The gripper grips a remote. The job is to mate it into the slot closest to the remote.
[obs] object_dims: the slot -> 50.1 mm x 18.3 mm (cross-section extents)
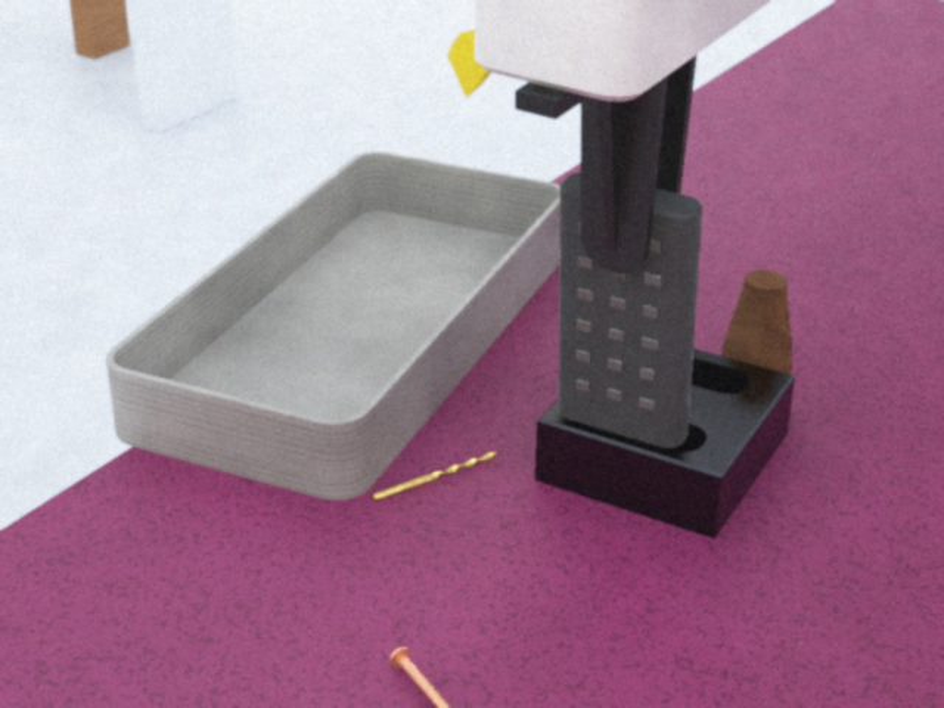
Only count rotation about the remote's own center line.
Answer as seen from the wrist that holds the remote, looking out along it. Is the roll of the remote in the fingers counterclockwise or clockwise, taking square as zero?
Counterclockwise
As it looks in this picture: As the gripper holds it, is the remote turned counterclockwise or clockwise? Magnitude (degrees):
Counterclockwise, 4°
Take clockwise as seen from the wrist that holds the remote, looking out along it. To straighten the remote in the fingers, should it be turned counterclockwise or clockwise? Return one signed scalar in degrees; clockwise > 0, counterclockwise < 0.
4
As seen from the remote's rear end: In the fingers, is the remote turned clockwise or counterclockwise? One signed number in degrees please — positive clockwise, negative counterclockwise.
-4
